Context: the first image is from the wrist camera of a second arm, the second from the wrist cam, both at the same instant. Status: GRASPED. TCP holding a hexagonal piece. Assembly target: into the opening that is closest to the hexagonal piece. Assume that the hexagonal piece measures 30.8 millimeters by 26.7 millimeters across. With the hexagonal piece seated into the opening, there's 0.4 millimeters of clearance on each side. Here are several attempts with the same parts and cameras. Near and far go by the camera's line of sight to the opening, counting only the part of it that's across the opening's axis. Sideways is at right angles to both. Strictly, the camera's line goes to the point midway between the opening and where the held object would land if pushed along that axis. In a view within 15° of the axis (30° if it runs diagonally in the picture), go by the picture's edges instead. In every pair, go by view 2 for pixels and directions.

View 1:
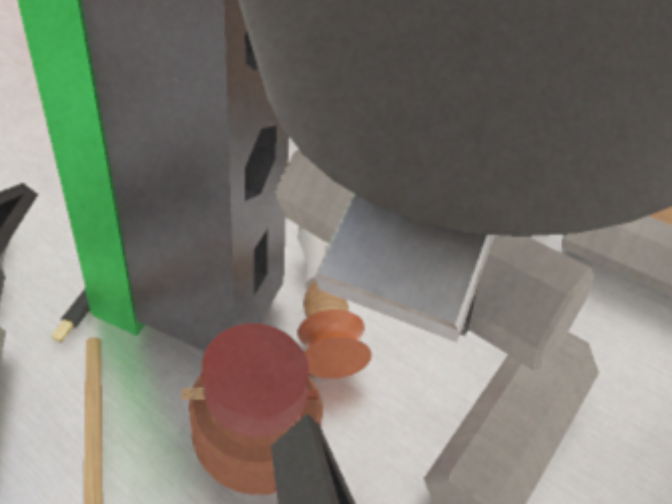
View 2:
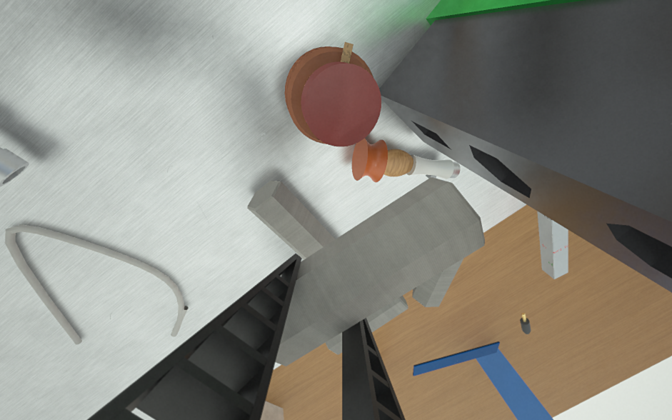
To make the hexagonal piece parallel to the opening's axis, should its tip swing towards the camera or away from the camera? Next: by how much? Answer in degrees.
Towards, 14 degrees

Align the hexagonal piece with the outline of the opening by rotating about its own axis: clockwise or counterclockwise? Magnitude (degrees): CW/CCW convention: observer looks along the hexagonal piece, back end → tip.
Clockwise, 20 degrees

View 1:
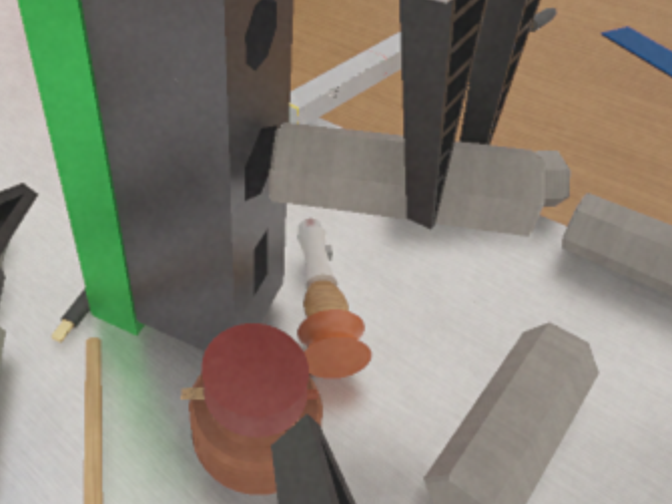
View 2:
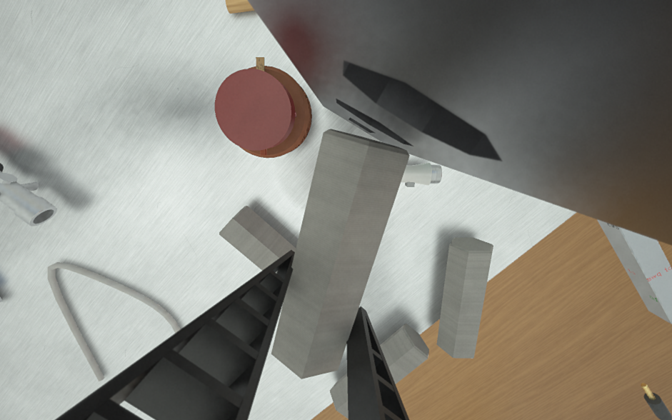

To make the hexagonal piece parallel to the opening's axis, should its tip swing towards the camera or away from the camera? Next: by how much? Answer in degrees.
Away, 3 degrees

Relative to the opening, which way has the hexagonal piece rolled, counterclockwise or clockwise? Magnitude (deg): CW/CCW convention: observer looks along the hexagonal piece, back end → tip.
Counterclockwise, 1 degree

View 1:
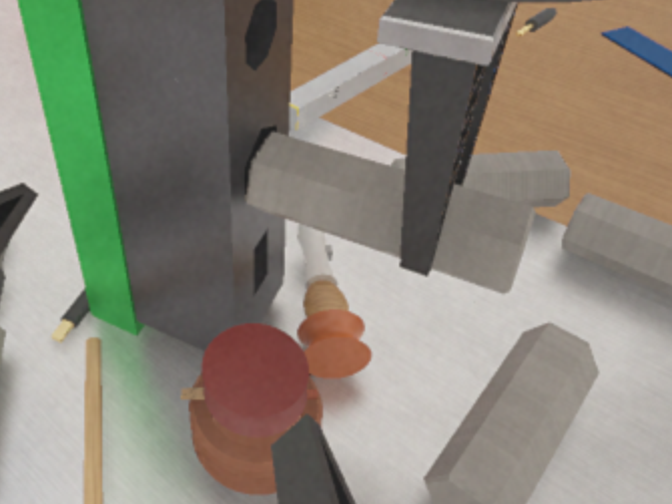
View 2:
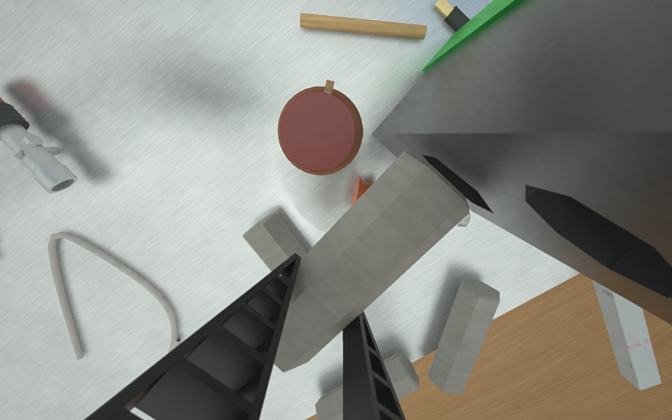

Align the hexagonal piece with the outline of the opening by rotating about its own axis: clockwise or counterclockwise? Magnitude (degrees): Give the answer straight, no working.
Counterclockwise, 20 degrees

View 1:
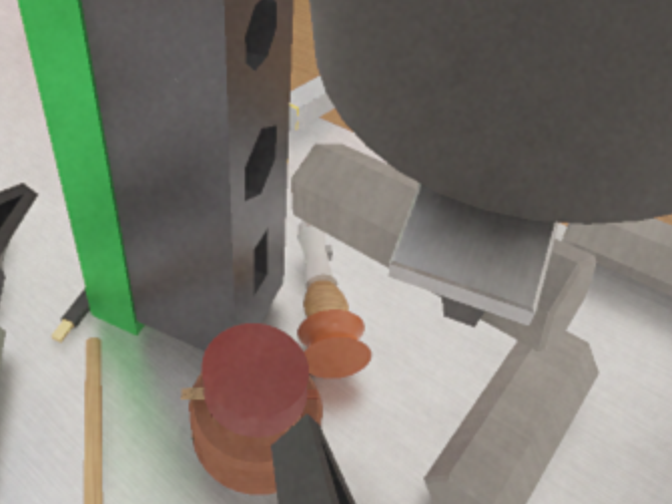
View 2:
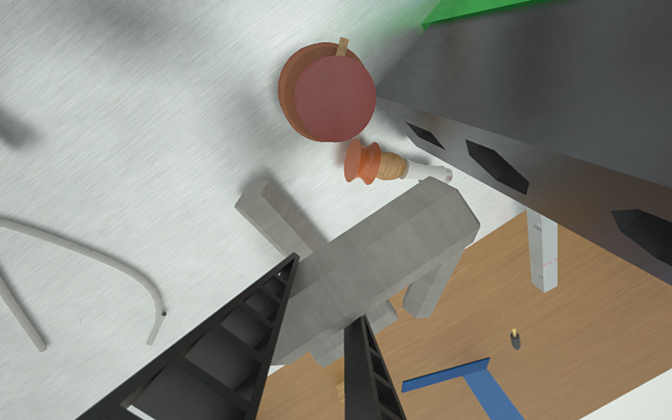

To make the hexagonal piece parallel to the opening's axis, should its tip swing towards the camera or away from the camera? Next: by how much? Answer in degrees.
Towards, 16 degrees

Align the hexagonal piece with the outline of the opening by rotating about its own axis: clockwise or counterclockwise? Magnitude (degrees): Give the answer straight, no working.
Clockwise, 1 degree
